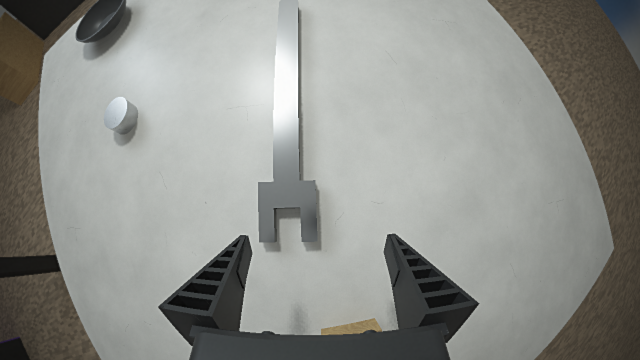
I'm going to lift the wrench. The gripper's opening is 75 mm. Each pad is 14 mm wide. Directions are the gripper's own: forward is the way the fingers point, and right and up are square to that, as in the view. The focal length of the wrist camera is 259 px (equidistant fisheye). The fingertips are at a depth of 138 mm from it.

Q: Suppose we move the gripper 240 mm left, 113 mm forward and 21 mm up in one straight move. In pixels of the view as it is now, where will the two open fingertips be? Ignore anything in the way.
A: (87, 148) and (128, 144)

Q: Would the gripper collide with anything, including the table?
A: No

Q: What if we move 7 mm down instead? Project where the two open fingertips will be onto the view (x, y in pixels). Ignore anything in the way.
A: (252, 253) and (383, 252)

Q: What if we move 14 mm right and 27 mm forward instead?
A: (280, 215) and (397, 213)

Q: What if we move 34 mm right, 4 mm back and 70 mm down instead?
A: (314, 314) and (413, 307)

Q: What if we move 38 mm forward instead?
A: (261, 204) and (373, 203)
